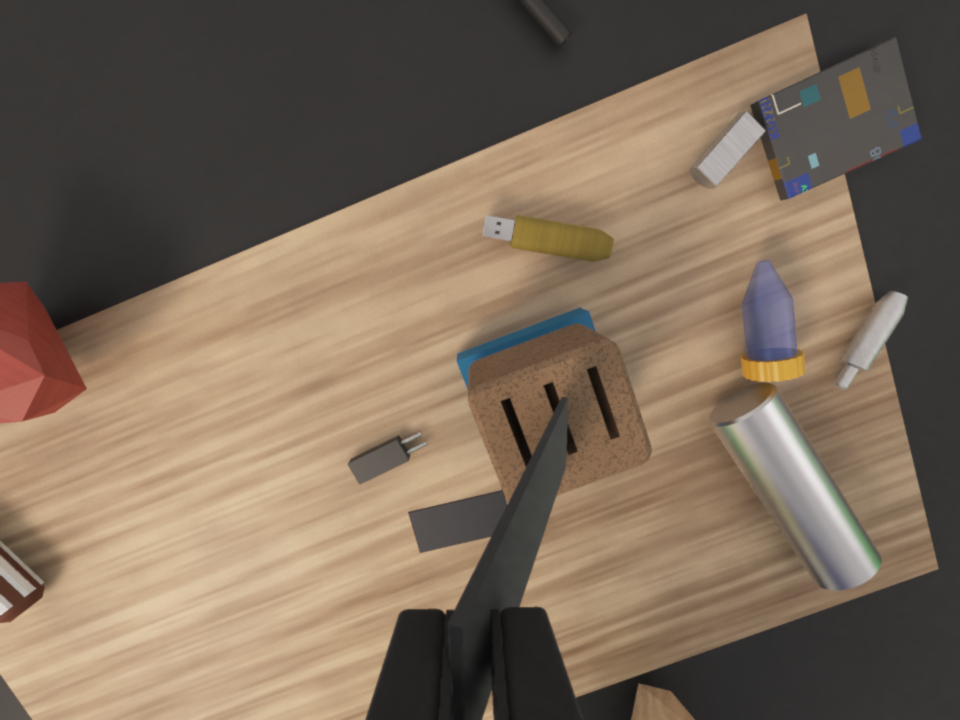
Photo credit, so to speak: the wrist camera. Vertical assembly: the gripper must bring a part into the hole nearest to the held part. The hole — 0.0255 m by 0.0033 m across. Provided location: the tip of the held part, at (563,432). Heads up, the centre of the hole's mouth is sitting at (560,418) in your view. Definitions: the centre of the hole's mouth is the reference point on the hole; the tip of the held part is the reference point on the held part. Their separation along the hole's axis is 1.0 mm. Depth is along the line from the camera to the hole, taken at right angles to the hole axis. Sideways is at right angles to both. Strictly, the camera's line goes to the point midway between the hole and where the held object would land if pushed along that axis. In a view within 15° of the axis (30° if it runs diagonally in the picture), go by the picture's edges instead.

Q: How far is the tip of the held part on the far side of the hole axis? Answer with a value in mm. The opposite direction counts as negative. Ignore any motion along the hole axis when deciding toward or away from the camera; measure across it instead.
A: 4
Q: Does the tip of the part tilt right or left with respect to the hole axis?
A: right
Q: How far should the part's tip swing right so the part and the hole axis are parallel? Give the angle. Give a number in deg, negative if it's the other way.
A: -18
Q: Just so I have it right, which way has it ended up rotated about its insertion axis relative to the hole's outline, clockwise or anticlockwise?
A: Clockwise
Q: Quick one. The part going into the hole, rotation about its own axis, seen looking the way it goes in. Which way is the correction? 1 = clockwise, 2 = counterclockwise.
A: 2
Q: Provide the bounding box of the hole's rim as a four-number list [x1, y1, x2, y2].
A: [543, 381, 578, 455]
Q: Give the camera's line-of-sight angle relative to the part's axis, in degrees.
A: 23 degrees
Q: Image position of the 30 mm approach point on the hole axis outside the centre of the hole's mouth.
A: (581,454)
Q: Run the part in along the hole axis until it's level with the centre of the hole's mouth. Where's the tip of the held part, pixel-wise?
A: (563,431)
